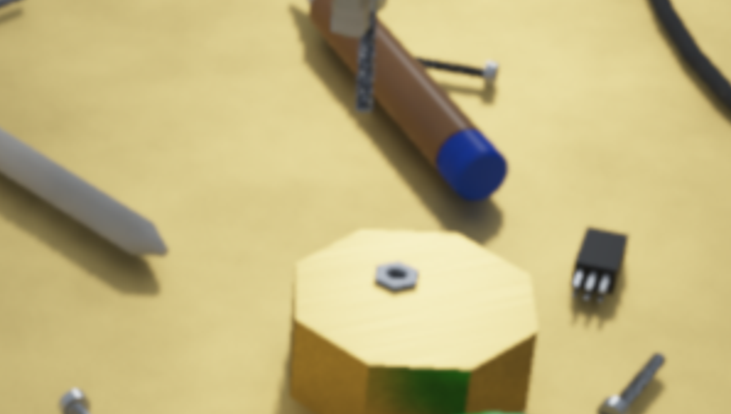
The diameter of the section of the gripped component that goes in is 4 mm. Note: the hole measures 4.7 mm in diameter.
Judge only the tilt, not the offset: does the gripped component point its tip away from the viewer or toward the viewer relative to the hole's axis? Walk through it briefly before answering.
If it were straight, the gripped component would be seen about 60° from end-on
It's seen about 69° from end-on
Its tail end leans 69 - 60 = 9° away from the viewer, so its tip points toward the viewer
=> toward

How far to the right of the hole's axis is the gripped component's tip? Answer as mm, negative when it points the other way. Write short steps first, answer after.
Tip at (363, 110), hole at (396, 273)
Gap along the axis ≈ 44.6 mm
Pushed straight in, it lands at (349, 263)
Its miss has a component of 48.1 px to the left
Scale that way ≈ 4.01 px/mm
Offset = 48.1 / 4.01 = 12.0 mm
=> -12.0

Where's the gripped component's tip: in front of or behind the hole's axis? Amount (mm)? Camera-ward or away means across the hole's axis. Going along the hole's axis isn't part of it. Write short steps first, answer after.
Tip at (363, 110), hole at (396, 273)
Gap along the axis ≈ 44.6 mm
Pushed straight in, it lands at (349, 263)
Its miss has a component of 5.7 px away from the viewer
Scale that way ≈ 2.2 px/mm
Offset = 5.7 / 2.2 = 2.6 mm
=> 2.6 mm behind

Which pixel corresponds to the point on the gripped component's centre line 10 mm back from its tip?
(365, 71)

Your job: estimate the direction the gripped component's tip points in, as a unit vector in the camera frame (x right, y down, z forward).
[-0.01, 0.90, 0.43]

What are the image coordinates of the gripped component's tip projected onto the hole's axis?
(412, 119)
